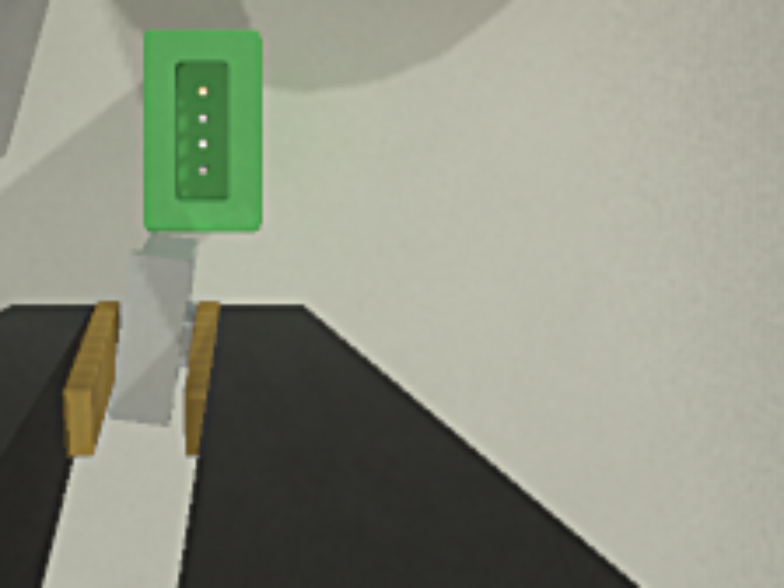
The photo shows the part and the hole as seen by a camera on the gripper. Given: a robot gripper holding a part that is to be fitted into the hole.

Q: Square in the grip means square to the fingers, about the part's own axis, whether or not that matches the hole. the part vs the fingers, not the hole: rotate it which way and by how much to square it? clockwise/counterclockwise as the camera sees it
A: counterclockwise, 8°

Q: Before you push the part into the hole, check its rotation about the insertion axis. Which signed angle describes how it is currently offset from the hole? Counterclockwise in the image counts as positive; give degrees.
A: -8°

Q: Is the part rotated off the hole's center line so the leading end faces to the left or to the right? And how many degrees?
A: 0 deg

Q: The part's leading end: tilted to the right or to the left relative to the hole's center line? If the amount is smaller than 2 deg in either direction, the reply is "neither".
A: neither

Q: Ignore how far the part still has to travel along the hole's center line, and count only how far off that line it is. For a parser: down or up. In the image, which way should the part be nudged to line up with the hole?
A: up

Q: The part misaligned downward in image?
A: Yes

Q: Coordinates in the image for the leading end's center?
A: [166, 300]

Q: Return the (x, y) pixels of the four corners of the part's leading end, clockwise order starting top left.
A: [150, 232], [199, 238], [181, 368], [133, 361]

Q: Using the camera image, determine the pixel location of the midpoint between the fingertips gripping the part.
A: [159, 328]

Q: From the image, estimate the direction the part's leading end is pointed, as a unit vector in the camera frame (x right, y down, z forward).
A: [0.01, -0.09, 1.00]

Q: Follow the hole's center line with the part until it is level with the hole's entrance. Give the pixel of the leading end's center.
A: [166, 299]

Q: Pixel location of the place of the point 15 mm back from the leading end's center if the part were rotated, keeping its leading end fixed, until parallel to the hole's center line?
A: [151, 331]
